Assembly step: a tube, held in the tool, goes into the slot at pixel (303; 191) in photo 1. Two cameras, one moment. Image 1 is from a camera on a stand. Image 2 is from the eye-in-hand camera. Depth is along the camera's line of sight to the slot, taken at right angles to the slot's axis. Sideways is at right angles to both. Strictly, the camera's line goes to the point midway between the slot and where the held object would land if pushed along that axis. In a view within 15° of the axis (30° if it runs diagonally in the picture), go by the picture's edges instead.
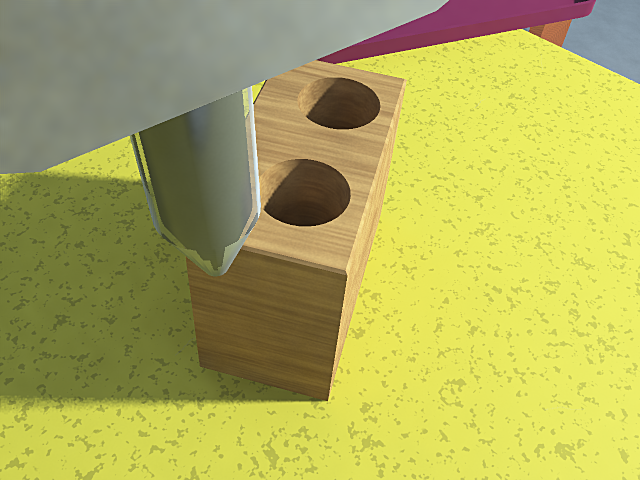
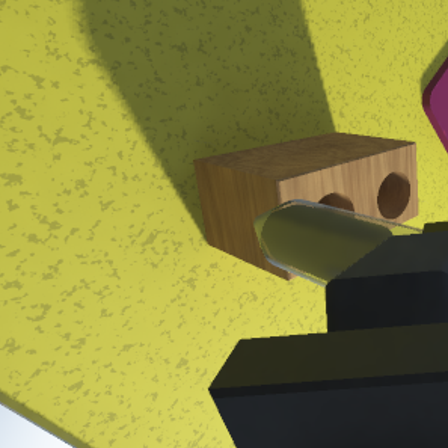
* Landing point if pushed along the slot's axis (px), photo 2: (256, 220)
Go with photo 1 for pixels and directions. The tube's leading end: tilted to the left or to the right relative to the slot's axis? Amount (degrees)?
2.9° right
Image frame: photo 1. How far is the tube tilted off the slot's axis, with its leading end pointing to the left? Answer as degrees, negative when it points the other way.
-2.9
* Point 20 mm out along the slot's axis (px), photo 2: (358, 228)
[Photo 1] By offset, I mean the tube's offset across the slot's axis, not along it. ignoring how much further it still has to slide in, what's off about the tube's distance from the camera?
it's too close
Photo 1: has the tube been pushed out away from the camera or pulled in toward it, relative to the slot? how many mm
pulled in toward the camera, 35 mm
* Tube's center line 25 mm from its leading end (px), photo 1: (206, 208)
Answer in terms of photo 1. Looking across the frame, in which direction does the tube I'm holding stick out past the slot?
To the left.
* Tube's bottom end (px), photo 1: (216, 266)
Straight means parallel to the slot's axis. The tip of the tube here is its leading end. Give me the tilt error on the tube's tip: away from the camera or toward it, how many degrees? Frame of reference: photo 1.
Away from the camera, 1.7°
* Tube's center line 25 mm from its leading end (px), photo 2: (293, 233)
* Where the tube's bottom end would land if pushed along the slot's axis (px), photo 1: (217, 274)
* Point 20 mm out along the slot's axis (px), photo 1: (306, 145)
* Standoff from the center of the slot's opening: 4 mm
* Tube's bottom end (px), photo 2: (261, 222)
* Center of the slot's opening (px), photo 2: (332, 220)
